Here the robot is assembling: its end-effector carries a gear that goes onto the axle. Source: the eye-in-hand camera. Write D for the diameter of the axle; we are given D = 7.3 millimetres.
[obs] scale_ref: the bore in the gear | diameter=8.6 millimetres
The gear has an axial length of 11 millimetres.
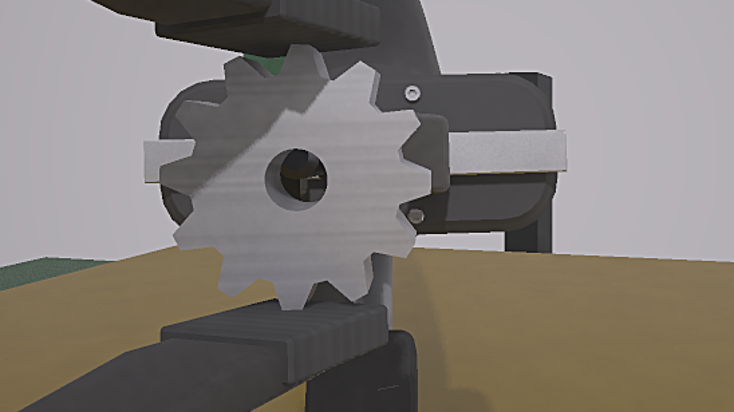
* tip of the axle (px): (294, 155)
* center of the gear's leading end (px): (308, 174)
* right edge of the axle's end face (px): (308, 155)
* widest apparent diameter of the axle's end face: 28 px
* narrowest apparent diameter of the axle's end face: 27 px
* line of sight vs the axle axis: 10°
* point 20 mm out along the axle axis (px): (267, 155)
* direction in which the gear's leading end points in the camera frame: [-0.03, -0.05, 1.00]
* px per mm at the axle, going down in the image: 6.5

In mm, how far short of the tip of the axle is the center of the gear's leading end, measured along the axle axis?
Unclear when looking along the axis: about 0 to 13 mm. A side view would settle it.
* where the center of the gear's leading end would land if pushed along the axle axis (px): (311, 173)

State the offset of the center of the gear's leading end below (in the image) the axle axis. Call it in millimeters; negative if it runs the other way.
+3

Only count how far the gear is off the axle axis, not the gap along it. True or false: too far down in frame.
True

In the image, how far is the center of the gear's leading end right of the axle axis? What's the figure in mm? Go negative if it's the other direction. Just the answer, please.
+3
